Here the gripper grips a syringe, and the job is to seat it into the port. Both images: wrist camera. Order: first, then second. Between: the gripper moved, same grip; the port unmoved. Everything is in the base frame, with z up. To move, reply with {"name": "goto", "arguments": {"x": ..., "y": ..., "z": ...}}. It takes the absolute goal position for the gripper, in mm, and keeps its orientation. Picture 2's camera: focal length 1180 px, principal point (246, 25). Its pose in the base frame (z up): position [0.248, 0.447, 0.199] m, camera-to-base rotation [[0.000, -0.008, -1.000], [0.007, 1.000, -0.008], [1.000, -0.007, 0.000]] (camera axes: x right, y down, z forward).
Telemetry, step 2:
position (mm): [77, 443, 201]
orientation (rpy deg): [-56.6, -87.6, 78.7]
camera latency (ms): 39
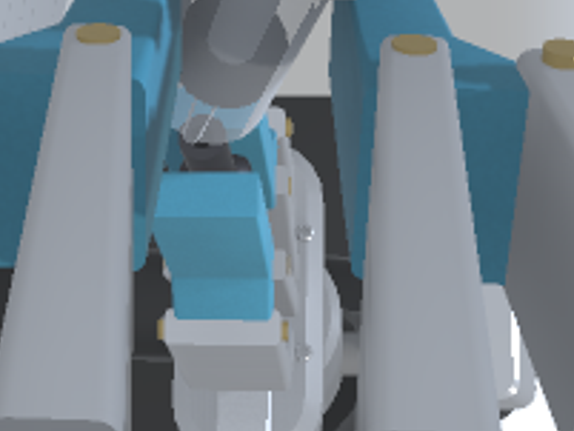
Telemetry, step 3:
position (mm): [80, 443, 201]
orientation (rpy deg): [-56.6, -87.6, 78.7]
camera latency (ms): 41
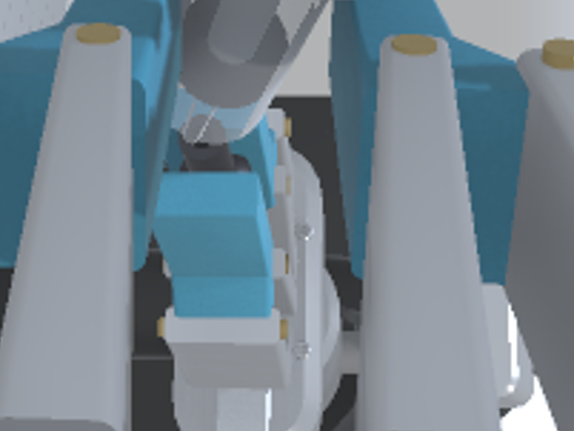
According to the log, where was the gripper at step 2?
[77, 443, 201]
